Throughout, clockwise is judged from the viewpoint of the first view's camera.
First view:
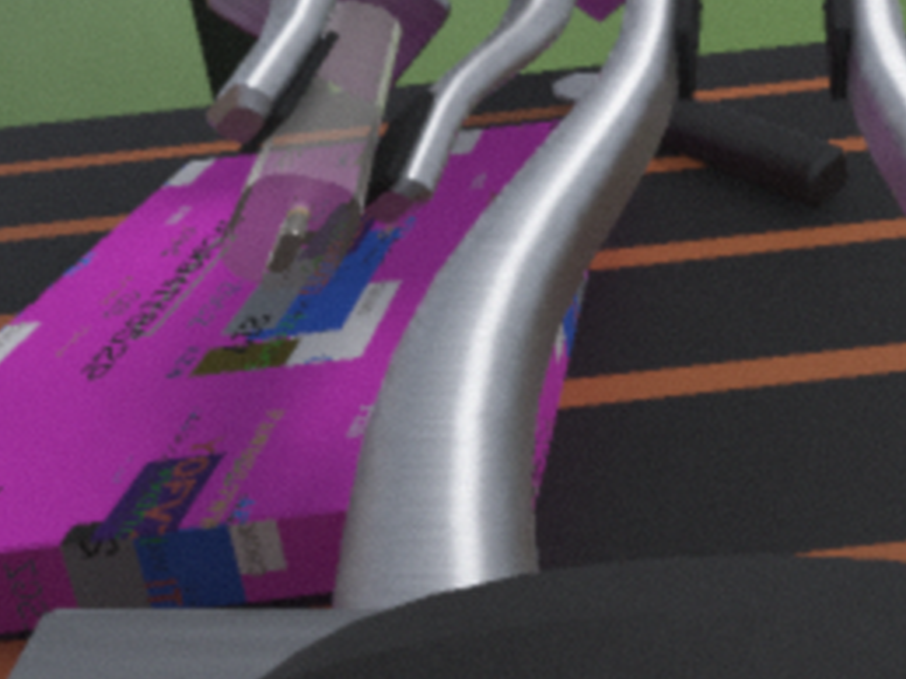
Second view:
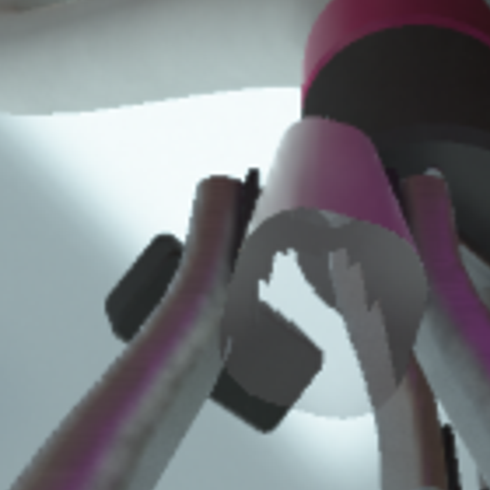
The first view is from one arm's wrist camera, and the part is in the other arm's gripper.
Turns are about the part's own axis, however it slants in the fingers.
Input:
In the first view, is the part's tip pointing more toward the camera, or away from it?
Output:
toward
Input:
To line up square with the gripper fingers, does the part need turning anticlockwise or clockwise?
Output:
clockwise
